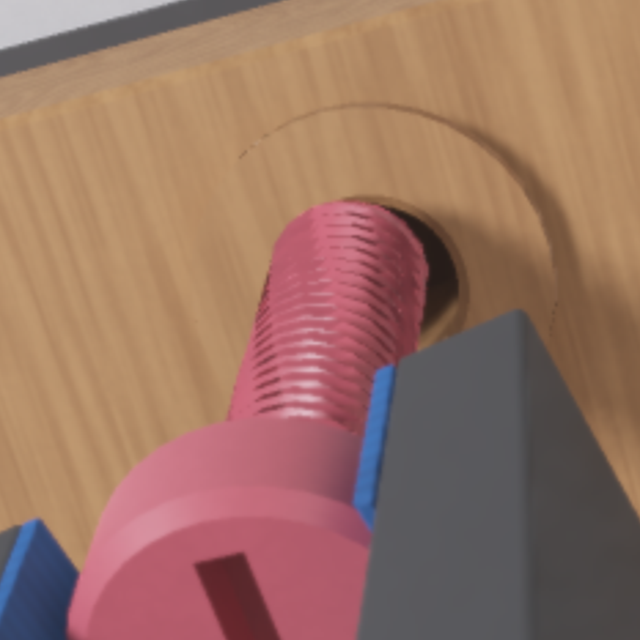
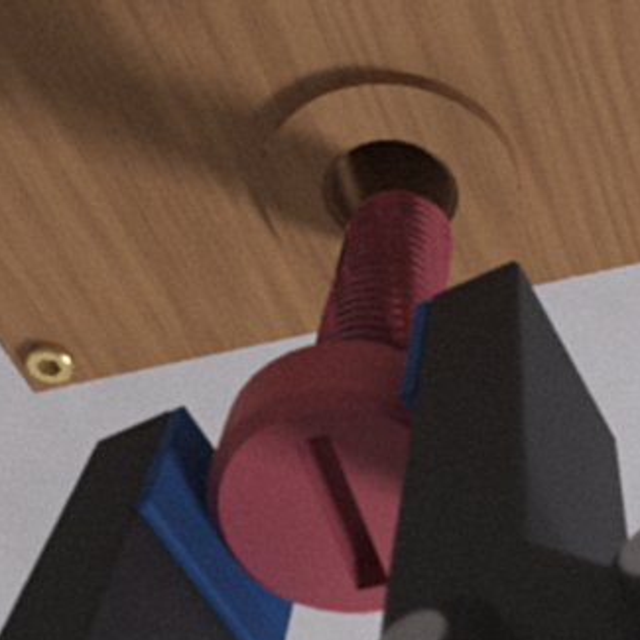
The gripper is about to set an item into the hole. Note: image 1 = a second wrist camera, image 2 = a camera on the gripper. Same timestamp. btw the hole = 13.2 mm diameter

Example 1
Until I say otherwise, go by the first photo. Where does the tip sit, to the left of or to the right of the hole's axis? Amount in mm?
1 mm left
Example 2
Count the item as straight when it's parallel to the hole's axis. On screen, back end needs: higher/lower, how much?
Higher, 13°
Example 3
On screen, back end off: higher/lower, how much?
Lower, 13°
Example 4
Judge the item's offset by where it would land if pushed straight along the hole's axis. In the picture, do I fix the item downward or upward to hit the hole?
Fix it downward in the picture.
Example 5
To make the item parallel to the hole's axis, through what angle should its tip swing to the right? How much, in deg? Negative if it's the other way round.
+1
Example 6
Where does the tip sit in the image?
x=350, y=269
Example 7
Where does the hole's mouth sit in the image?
x=372, y=291
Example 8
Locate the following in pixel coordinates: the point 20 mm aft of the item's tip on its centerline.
x=323, y=396
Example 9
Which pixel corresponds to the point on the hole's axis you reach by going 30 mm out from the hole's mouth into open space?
x=321, y=393
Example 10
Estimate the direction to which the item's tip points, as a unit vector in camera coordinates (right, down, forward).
[0.00, -0.56, 0.83]
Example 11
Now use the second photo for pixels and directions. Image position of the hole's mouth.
x=390, y=194
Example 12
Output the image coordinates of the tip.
x=400, y=237
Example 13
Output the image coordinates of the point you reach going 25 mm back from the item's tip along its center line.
x=377, y=350
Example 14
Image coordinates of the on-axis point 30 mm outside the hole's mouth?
x=371, y=383
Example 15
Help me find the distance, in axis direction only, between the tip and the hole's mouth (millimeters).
4
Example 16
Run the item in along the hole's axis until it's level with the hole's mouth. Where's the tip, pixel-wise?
x=402, y=213
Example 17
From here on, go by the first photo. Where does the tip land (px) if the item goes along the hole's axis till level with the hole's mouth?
x=356, y=257
